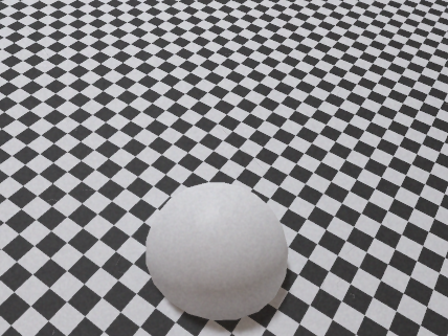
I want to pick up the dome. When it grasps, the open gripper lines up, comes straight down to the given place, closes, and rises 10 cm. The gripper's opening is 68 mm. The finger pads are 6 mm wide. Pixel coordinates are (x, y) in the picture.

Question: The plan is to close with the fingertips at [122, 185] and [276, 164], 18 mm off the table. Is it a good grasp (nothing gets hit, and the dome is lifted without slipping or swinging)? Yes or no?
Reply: No
